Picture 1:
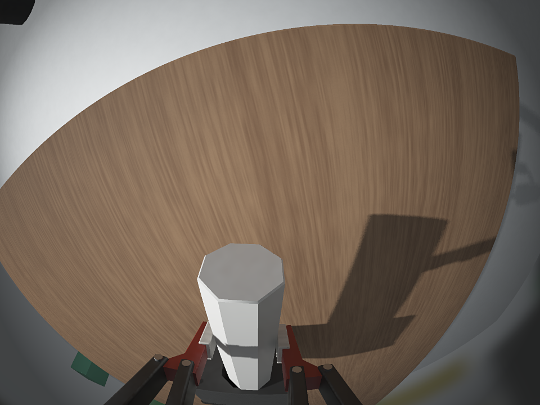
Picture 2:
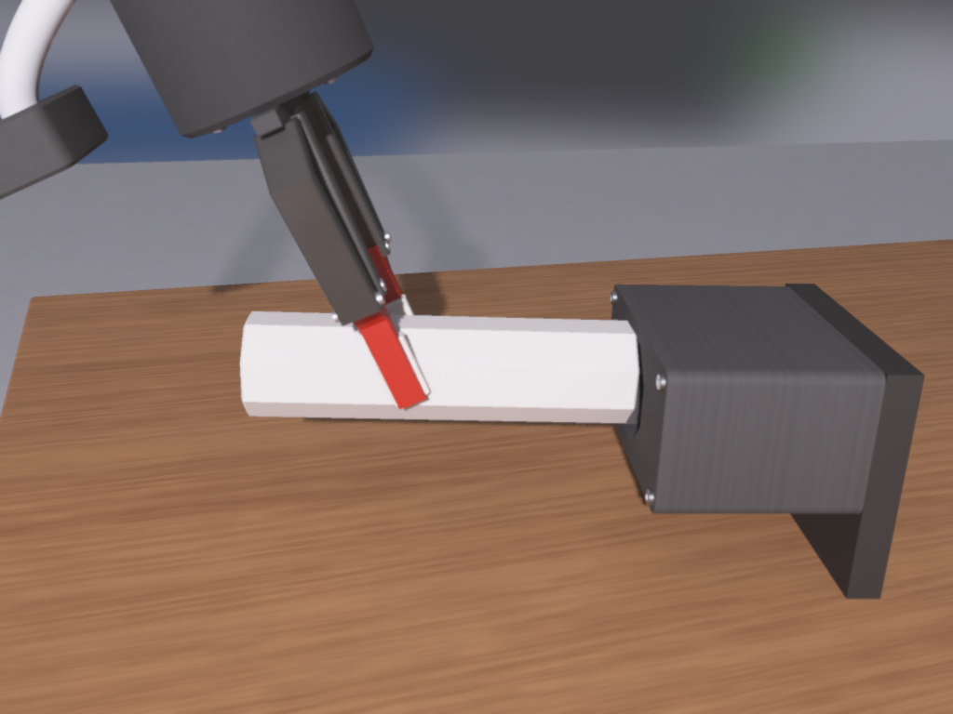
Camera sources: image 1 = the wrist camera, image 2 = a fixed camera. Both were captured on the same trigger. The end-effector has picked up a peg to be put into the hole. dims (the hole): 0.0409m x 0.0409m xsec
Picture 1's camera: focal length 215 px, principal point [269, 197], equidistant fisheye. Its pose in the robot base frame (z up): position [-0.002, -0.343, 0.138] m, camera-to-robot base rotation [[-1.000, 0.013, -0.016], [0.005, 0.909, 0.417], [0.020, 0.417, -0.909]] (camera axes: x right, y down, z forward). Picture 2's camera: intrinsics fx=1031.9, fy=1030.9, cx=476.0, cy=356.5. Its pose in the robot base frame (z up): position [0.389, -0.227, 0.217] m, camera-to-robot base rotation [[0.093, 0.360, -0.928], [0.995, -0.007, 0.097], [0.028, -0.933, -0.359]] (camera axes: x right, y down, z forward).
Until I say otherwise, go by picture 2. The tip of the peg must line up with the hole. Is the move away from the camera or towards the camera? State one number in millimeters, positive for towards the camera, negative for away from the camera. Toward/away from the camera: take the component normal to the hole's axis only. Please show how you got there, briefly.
Picture 2: tip at [628, 371], hole at [631, 385]
Picture 1: tip at [249, 372], hole at [243, 369]
Let g be the gap along the axis, d the offset away from picture 2's camera, and s the offset downward in picture 2
s ≈ -5.5 mm
In picture 2 it looks 1.3 mm out along the axis: 0.98 g + 0.2 d = 1.3
In picture 1 it looks 5.5 mm across the axis (right is positive): 0.98 d - 0.19 s = 5.5
Solving: g = 0.4 mm, d = 4.5 mm
Final answer: 4.5
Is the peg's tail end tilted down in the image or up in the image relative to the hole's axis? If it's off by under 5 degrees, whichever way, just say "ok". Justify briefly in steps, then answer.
Tip at [628, 371]
50 mm back along its center line: [503, 369]
If it were straight, that would be at [502, 370]
The difference has a component of 1.7 px up in the image
At about 2.53 px/mm, that's 1.7 / 2.53 = 0.7 mm
Its tail end leans asin(0.7 / 50) = 1° that way, so its tip points down in the image
Final answer: ok
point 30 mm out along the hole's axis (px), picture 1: [241, 358]
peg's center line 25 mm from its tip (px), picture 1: [249, 364]
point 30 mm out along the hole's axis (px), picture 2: [555, 385]
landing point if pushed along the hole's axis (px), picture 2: [629, 371]
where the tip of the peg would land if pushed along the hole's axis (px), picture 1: [249, 372]
